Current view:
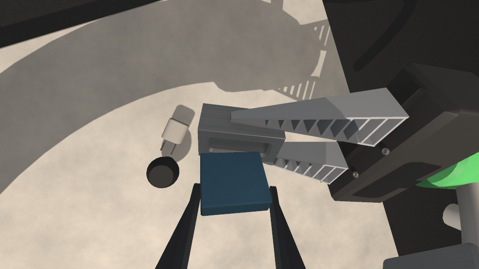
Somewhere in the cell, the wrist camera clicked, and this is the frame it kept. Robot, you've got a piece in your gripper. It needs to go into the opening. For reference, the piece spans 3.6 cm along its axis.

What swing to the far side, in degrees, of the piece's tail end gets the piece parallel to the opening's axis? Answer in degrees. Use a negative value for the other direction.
4

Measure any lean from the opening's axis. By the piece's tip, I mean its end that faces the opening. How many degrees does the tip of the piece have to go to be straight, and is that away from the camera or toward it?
4°, toward the camera

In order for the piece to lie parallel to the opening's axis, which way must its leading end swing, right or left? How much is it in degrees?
Right, 9°

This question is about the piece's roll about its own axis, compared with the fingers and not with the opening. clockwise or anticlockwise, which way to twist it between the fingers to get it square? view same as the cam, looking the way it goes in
anticlockwise

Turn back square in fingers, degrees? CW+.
-6°

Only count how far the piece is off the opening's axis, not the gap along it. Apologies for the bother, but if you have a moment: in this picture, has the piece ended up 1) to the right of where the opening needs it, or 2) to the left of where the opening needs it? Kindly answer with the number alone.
2

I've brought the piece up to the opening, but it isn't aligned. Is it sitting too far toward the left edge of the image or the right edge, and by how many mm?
The left edge, 6.2 mm
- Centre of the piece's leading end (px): (229, 157)
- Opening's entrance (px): (239, 147)
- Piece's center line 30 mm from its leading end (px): (235, 199)
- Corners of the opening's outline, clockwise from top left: (210, 139), (270, 145), (265, 155), (210, 150)
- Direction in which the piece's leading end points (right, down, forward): [-0.14, -0.72, 0.68]
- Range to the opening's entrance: 14.0 cm
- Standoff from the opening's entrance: 8.4 mm
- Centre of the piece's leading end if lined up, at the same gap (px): (239, 157)
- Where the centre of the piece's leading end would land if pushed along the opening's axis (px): (230, 147)
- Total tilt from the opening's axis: 10°
